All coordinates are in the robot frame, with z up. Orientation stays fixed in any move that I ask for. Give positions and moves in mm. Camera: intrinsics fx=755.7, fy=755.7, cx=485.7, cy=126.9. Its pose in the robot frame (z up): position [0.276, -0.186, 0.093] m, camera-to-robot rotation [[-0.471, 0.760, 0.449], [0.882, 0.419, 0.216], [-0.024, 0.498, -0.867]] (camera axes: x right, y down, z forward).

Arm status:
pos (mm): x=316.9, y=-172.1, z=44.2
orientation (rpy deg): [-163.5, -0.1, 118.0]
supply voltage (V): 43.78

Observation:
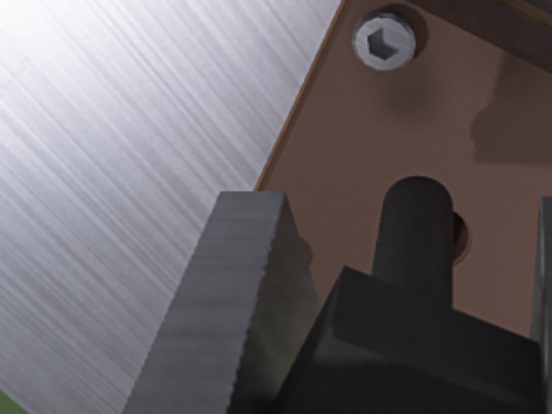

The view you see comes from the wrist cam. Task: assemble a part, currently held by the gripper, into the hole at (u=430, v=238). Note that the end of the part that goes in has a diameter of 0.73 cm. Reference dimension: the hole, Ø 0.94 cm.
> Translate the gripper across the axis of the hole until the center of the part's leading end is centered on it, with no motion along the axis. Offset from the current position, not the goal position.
x=9.6, y=5.6, z=0.7
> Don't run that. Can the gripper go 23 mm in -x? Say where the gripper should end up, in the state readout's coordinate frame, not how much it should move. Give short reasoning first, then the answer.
Now at x=316.9, y=-172.1, z=44.2
Move by x=-23.0, y=0.0, z=0.0
x: 316.9 - 23.0 = 293.9
y: -172.1 + 0.0 = -172.1
z: 44.2 + 0.0 = 44.2
So: x=293.9, y=-172.1, z=44.2
